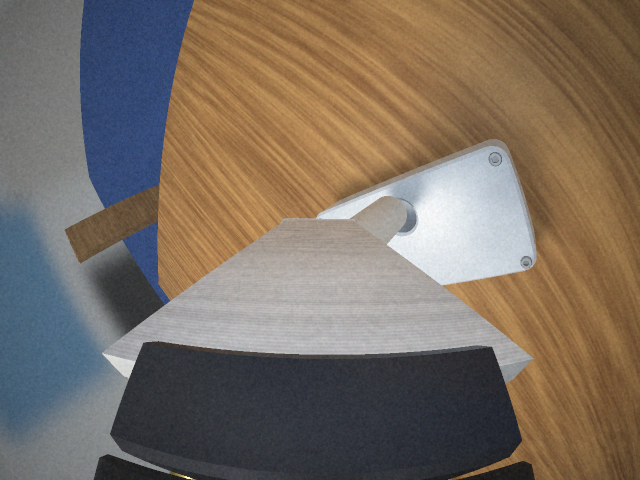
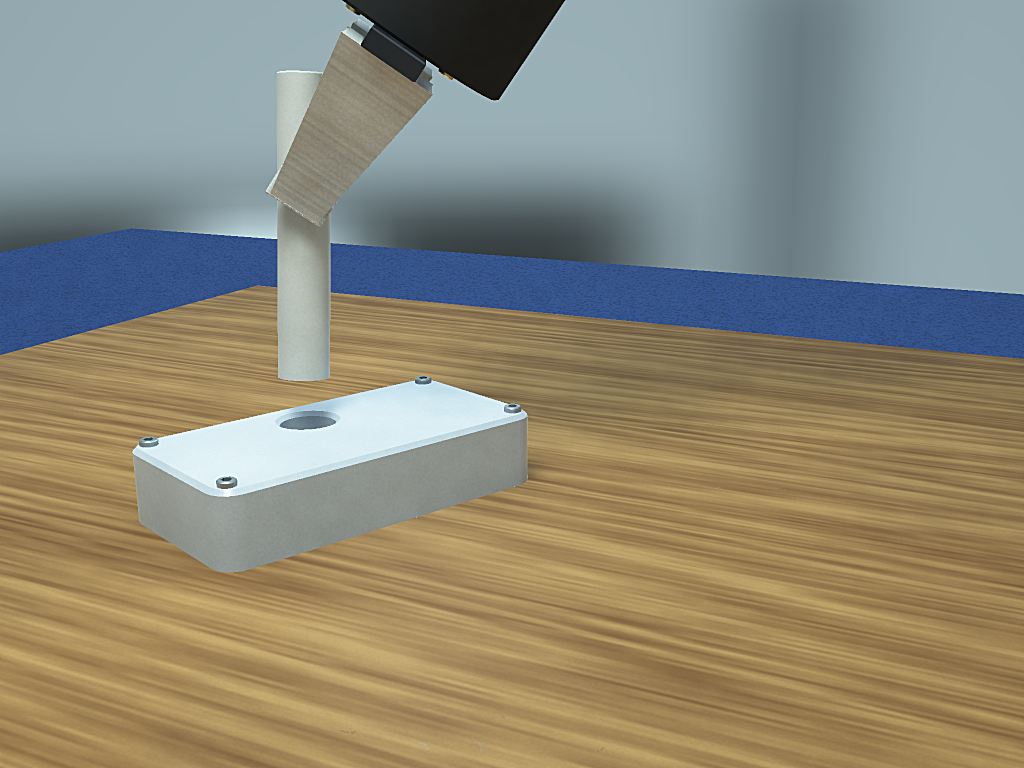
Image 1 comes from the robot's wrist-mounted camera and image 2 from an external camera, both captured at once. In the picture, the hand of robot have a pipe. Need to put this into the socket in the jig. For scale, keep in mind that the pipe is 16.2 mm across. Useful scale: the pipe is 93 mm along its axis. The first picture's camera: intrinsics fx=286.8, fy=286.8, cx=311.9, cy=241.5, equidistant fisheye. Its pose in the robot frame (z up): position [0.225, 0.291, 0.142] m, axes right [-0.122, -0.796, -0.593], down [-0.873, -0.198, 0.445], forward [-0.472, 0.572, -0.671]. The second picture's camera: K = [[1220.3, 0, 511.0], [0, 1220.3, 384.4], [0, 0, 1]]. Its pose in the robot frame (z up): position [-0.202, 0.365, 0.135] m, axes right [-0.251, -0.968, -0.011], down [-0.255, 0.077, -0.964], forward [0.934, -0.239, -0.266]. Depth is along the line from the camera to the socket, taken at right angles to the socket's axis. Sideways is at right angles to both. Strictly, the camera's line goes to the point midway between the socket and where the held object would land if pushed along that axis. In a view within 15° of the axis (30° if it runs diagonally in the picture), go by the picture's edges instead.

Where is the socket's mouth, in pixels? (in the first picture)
(398, 217)

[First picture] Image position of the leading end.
(389, 213)

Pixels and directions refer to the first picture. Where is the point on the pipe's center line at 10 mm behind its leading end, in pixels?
(381, 220)

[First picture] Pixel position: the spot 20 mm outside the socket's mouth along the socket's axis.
(381, 235)

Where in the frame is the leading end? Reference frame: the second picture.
(304, 376)

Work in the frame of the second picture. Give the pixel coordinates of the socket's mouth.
(307, 420)

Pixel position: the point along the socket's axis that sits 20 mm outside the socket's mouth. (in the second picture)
(304, 357)

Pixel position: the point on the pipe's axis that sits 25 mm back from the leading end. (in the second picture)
(304, 297)

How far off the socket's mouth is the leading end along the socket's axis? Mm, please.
12.2 mm

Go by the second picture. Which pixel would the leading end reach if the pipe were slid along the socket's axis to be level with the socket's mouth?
(306, 413)

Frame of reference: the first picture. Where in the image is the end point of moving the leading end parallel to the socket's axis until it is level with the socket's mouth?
(399, 204)

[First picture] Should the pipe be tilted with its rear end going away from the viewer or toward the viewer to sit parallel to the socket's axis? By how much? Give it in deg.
6.4° away

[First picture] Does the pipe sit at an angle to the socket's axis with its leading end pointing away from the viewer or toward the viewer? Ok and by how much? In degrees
6.4° away

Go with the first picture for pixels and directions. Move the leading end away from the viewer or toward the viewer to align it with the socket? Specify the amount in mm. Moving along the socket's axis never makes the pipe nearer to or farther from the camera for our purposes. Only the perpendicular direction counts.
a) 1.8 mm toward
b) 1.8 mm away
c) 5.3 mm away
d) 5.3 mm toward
c

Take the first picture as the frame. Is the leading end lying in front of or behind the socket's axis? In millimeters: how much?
5.3 mm in front

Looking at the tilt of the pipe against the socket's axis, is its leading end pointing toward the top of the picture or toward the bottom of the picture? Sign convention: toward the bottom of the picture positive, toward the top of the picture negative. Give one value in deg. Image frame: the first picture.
0.7
